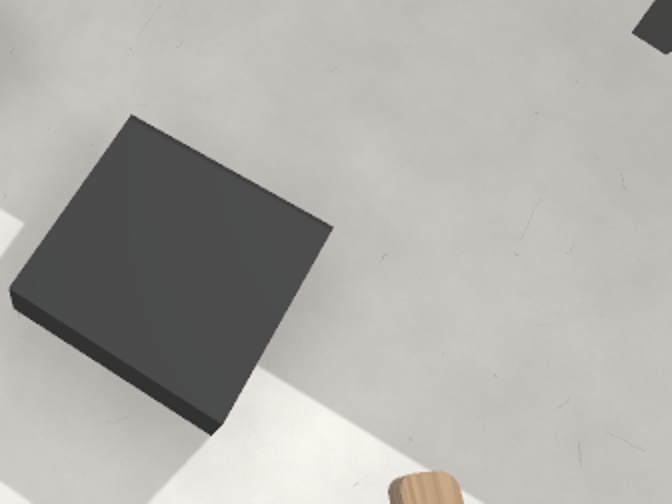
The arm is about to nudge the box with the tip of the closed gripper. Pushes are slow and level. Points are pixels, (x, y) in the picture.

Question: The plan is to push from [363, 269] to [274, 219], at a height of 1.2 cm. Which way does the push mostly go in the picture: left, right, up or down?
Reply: left

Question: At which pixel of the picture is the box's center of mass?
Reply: [169, 268]

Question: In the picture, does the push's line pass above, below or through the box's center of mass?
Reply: Above it

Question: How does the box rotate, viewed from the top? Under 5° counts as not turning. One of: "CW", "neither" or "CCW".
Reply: CCW
